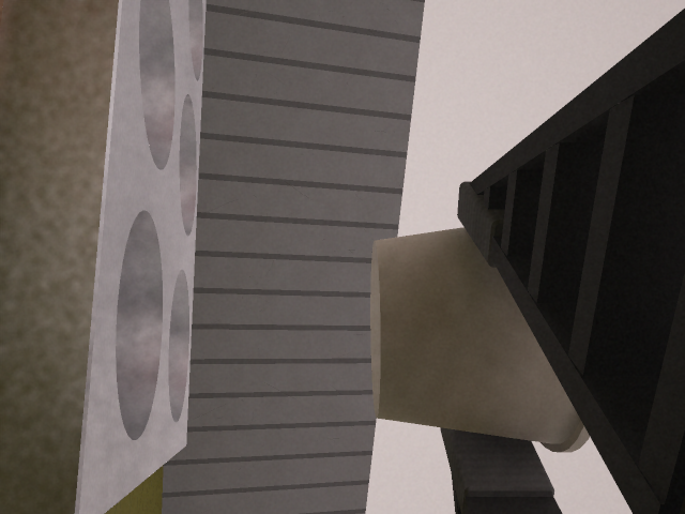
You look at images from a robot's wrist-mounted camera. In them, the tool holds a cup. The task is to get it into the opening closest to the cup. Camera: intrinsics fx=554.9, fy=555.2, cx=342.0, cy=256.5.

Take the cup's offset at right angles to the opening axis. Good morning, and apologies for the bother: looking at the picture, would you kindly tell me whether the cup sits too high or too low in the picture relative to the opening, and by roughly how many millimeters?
Too low, by 1 mm
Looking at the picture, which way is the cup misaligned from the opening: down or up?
Down
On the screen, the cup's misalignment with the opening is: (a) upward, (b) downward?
(b) downward
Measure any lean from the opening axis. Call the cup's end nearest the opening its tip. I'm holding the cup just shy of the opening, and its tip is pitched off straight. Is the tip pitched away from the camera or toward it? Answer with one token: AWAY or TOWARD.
AWAY
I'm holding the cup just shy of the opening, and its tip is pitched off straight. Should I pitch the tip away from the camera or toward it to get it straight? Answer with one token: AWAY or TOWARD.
TOWARD
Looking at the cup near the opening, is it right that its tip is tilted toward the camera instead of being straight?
No
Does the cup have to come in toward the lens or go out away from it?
out
